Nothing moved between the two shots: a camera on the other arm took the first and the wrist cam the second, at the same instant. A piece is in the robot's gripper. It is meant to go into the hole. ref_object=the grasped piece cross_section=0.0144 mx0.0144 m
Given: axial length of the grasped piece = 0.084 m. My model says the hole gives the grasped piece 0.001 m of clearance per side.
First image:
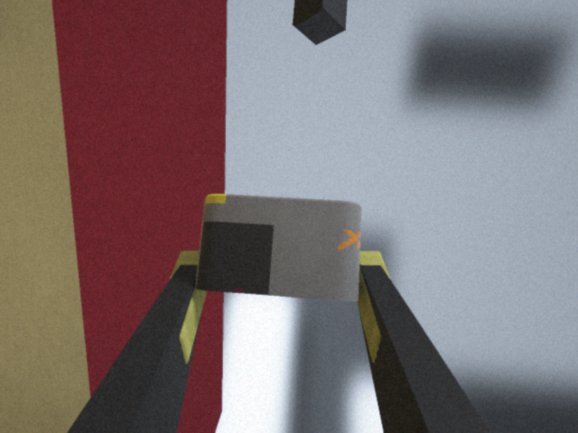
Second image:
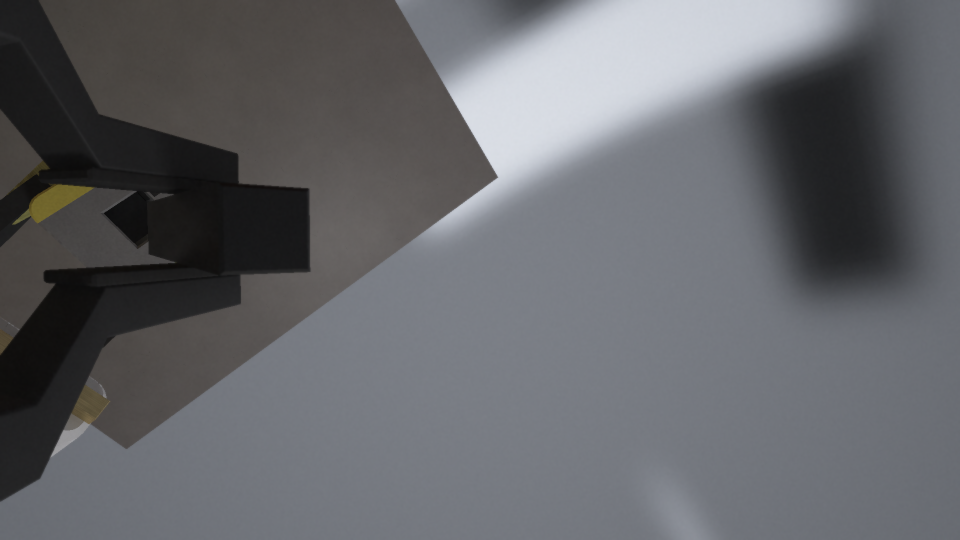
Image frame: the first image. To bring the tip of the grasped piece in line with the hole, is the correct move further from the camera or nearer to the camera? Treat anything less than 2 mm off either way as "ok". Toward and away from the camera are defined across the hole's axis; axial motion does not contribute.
ok

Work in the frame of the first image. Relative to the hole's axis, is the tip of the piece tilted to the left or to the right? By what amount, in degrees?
1 degree left

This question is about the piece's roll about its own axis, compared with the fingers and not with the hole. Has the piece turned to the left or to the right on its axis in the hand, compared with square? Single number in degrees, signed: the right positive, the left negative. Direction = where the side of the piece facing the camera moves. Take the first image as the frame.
0

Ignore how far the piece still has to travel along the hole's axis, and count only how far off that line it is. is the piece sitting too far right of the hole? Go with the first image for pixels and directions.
yes

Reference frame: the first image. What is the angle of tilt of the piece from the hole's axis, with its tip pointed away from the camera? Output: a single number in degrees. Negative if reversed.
-1

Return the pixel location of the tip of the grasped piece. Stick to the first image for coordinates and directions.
[318, 29]

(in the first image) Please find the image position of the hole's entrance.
[291, 212]

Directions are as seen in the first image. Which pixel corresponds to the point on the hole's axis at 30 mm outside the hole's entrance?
[297, 130]

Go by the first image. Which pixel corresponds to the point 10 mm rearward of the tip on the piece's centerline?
[320, 5]

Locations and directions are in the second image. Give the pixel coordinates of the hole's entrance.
[140, 217]

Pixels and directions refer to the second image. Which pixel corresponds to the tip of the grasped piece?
[177, 228]

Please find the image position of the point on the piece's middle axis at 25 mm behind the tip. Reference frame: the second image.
[194, 229]

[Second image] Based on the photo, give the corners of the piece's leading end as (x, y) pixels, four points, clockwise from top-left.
[149, 205], [201, 207], [202, 251], [151, 251]

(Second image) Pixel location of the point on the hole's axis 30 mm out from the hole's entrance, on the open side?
[148, 215]

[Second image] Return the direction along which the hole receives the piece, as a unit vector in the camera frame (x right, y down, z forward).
[-0.62, -0.07, 0.78]

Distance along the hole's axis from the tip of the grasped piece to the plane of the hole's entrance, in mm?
71 mm

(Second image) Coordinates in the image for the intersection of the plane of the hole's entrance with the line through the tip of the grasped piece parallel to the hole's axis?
[150, 228]

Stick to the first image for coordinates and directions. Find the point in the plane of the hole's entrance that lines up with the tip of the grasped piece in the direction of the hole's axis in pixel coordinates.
[307, 213]

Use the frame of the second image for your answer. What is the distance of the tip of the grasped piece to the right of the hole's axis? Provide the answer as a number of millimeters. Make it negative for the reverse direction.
3

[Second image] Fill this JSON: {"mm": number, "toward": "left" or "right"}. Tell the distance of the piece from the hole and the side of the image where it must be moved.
{"mm": 3, "toward": "left"}

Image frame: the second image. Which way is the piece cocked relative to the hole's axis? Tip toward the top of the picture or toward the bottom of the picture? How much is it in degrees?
0 degrees

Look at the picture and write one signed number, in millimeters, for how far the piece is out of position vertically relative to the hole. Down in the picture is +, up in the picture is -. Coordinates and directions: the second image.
+4 mm
